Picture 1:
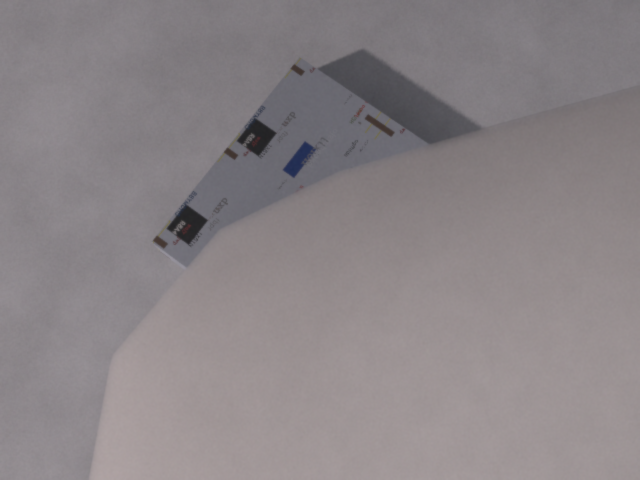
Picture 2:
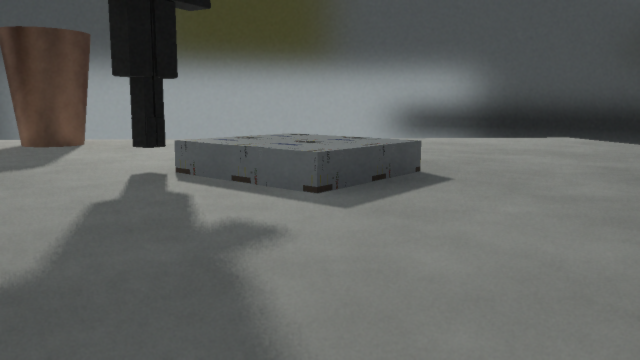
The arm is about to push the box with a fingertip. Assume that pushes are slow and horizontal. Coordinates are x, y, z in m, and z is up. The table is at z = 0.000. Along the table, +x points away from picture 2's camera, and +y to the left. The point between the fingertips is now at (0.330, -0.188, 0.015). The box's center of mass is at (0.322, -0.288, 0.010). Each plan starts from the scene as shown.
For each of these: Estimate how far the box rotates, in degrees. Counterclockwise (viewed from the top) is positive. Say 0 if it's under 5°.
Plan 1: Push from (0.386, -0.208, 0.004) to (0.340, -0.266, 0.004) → 0
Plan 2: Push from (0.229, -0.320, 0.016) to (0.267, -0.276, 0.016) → -20
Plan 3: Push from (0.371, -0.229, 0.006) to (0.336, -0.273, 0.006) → 0
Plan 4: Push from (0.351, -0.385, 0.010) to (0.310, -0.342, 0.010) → -19
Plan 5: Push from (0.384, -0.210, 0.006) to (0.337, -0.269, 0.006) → 0
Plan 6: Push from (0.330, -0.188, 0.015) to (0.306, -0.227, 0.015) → 12
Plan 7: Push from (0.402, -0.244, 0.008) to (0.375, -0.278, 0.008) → -10
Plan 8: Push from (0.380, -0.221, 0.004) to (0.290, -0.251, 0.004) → 37
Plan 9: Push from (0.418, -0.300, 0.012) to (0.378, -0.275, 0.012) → 13
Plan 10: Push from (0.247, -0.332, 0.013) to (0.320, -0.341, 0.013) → 20
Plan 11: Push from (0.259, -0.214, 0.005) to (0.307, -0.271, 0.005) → 0
